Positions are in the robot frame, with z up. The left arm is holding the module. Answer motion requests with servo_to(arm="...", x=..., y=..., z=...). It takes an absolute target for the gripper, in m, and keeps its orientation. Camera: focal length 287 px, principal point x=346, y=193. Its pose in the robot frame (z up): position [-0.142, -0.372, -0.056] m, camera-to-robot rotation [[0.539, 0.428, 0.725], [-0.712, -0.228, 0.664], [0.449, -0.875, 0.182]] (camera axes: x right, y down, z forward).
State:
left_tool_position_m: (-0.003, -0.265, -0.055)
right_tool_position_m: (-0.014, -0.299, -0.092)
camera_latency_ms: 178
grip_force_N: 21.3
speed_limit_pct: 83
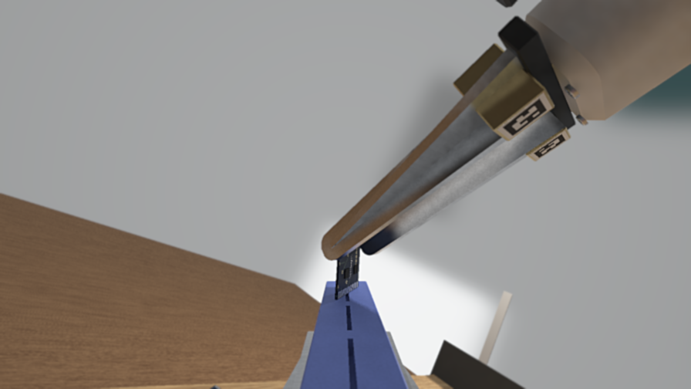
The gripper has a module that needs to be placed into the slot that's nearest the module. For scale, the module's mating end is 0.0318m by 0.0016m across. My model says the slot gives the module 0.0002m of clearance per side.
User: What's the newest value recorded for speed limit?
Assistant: 83%

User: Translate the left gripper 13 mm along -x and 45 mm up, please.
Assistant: servo_to(arm="left", x=-0.016, y=-0.265, z=-0.010)
